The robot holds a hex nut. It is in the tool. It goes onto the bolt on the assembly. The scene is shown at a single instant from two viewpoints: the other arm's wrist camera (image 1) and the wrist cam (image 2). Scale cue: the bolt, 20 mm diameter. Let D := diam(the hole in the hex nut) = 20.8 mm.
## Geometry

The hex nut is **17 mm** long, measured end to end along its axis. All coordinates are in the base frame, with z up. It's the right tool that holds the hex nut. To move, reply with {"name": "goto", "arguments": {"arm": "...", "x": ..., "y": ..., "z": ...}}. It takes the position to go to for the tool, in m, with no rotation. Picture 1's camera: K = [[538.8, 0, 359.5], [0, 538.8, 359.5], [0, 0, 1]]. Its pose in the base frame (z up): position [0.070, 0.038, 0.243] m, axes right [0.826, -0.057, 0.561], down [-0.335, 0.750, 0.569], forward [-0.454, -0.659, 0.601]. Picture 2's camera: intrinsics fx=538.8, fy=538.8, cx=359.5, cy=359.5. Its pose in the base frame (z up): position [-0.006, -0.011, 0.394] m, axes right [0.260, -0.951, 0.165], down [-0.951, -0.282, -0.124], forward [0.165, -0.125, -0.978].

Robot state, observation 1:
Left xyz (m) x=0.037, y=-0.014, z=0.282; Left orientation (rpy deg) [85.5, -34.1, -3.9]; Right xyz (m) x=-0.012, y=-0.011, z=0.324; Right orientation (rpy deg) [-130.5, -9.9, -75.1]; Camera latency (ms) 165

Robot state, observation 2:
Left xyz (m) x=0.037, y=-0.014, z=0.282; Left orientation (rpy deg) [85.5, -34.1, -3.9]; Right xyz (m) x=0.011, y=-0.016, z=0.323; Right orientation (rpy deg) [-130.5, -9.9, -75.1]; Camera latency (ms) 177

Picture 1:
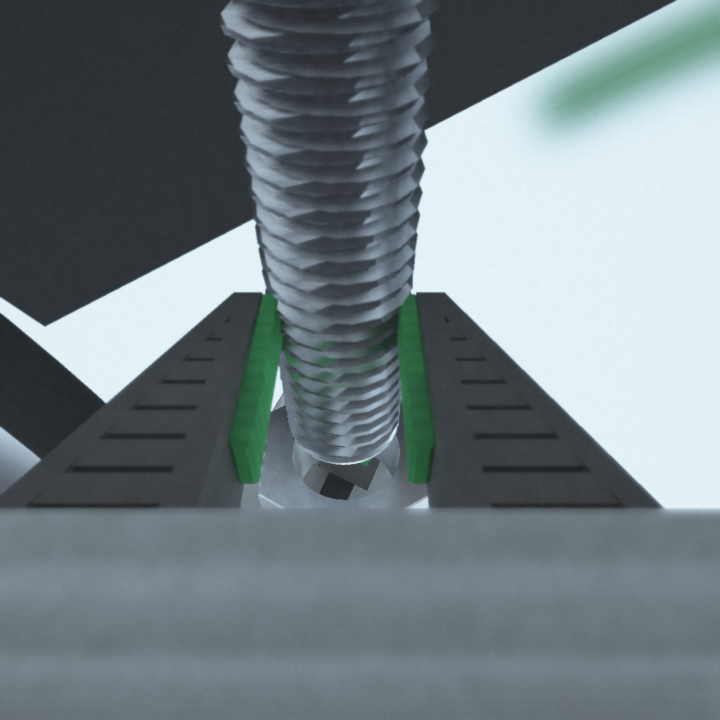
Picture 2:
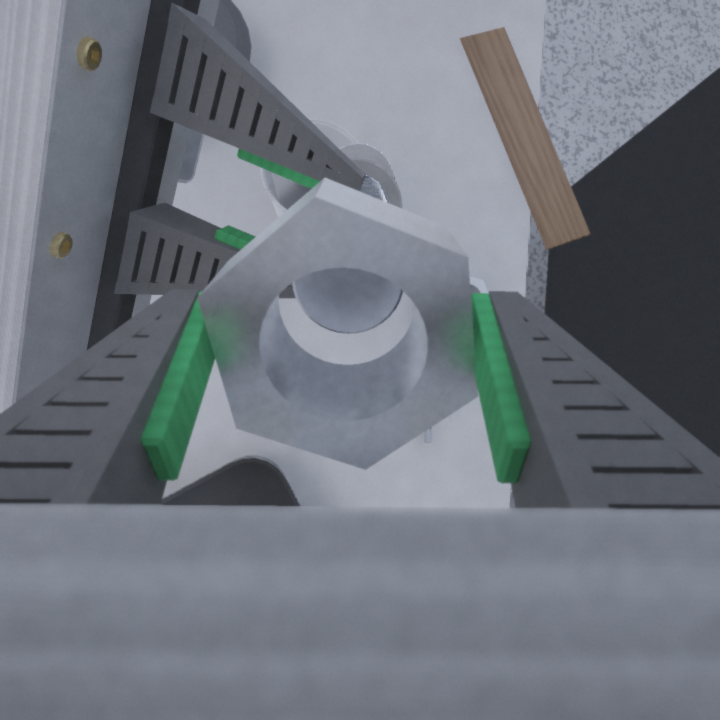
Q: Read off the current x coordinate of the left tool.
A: 0.037
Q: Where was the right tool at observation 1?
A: x=-0.012, y=-0.011, z=0.324
